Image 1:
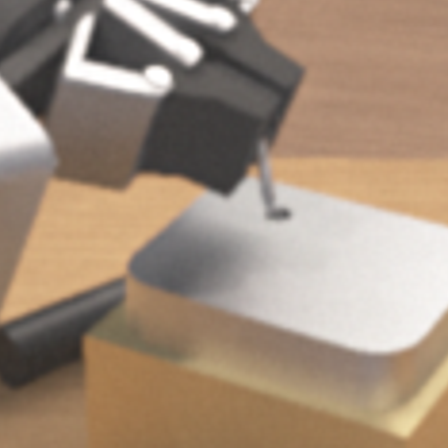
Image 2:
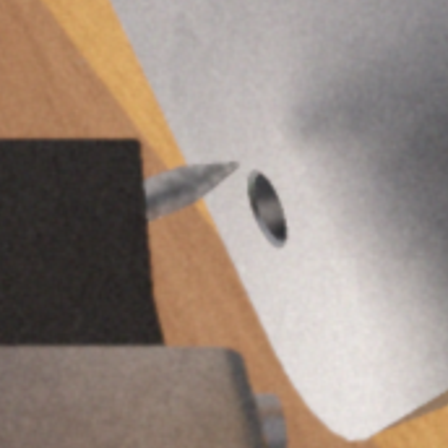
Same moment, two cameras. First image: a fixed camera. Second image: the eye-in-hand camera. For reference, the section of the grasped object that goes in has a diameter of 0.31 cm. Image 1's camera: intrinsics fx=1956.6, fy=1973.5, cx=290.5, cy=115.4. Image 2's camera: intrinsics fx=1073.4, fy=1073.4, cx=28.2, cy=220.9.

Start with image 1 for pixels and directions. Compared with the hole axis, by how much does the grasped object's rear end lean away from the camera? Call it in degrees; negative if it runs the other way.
-3.9
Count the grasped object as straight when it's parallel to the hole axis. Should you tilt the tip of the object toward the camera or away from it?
toward
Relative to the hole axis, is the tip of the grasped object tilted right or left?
right
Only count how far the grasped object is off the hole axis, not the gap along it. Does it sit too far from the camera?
No.
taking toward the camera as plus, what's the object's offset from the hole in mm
+7.3 mm
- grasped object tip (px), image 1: (271, 216)
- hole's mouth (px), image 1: (277, 213)
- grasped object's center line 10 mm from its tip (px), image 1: (265, 178)
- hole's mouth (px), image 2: (266, 209)
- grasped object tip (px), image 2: (238, 164)
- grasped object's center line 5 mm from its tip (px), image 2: (183, 186)
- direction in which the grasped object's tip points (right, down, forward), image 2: [0.89, -0.35, 0.30]
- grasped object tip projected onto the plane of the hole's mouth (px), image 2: (277, 151)
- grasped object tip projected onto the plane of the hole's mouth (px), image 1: (271, 229)
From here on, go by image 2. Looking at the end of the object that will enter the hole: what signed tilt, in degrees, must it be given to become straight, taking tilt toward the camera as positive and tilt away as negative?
8.5°
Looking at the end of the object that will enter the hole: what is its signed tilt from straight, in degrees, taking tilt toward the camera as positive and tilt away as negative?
-8.5°
